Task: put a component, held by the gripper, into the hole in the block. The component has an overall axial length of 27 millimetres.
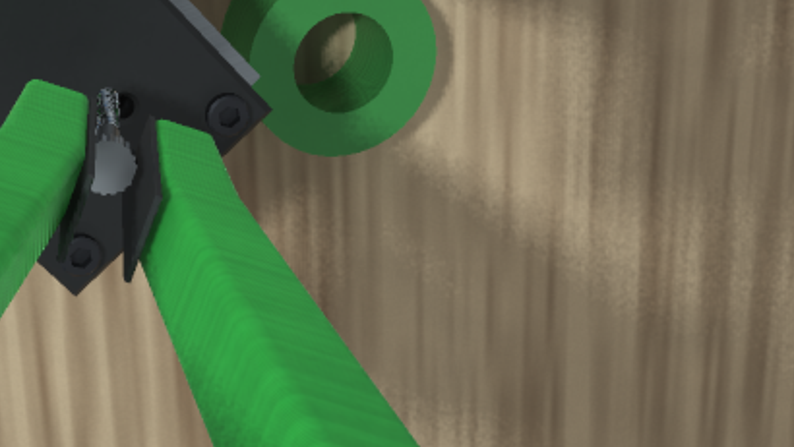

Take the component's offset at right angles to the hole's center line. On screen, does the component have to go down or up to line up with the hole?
Down

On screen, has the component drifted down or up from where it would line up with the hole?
Up

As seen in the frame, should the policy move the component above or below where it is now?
Below

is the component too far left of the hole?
yes

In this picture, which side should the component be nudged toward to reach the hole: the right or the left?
It should be nudged toward the right.

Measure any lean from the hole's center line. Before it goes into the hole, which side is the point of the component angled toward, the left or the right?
It's angled toward the right.

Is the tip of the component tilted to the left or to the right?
The tip is tilted to the right.
